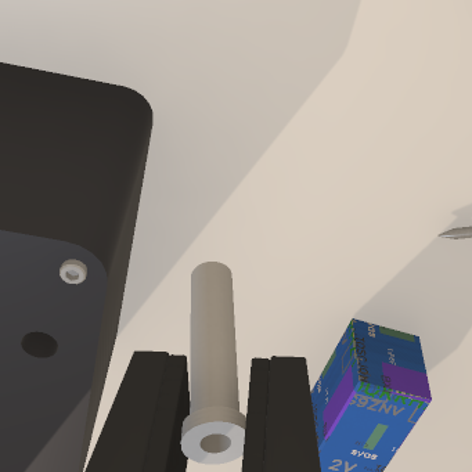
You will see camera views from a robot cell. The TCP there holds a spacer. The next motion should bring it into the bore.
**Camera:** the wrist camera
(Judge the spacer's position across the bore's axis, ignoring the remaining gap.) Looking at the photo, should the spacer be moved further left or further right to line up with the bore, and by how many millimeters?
Further left, 23.4 mm
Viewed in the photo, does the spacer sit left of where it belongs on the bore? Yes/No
No
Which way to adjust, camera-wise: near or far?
Far.
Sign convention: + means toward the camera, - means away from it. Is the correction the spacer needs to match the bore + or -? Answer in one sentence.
The correction is -.
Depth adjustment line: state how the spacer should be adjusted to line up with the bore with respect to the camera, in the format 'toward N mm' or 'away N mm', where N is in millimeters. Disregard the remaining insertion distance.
away 30.0 mm
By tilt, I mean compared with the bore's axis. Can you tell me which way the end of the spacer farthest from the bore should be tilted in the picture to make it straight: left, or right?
Left
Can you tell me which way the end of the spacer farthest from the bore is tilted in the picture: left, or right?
Right
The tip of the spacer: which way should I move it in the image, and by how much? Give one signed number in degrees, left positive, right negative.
-6.0°
